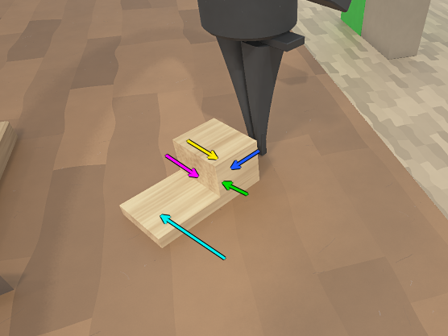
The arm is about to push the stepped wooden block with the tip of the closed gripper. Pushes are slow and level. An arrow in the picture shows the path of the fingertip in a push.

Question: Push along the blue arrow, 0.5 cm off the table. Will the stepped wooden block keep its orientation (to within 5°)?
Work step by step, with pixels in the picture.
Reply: The push goes from (258, 151) to (232, 167).
In the picture, it goes mostly left.
The center of mass is at (206, 171). Projected to the push's height, it's at (209, 182).
The push's line passes through the center of mass.
Pushing left, through the center of mass, slides it with almost no turn.
Answer: Yes
